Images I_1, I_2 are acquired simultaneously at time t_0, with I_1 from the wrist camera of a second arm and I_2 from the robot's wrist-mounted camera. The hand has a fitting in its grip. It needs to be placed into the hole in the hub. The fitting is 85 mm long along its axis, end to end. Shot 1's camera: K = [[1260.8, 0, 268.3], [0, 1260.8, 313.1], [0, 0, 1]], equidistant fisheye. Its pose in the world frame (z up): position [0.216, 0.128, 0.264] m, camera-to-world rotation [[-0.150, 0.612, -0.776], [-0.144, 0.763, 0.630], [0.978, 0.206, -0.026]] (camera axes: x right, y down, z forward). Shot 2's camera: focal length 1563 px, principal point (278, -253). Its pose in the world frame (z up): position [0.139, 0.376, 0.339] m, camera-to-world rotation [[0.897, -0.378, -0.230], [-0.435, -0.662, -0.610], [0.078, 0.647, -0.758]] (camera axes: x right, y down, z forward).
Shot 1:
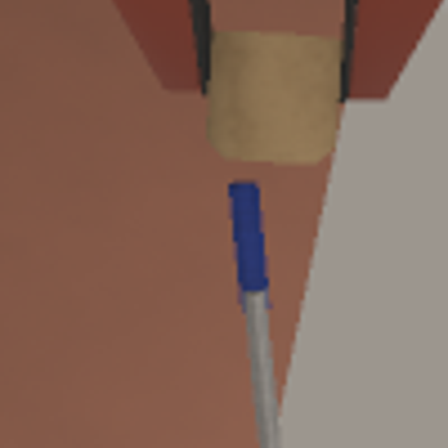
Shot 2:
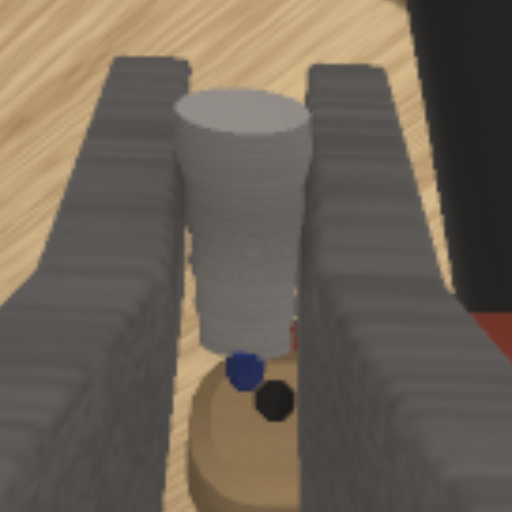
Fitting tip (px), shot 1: (243, 182)
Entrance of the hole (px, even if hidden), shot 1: (256, 156)
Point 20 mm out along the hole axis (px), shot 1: (247, 300)
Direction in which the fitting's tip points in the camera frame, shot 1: [-0.10, -0.97, -0.22]
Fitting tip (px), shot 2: (246, 372)
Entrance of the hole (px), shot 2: (274, 400)
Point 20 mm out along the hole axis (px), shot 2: (287, 331)
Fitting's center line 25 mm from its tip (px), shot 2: (245, 320)
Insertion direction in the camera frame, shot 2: [-0.07, 0.67, 0.74]
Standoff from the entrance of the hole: 3.9 mm
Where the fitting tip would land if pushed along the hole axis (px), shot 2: (244, 385)
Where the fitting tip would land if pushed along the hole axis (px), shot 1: (244, 155)
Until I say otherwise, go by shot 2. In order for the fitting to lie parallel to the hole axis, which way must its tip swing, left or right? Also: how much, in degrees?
2° left
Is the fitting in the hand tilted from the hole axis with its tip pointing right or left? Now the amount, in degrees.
2° right
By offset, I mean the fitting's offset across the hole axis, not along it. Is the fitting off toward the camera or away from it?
away
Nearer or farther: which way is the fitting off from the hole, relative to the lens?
Farther
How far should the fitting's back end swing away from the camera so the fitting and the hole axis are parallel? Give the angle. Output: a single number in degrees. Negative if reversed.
10
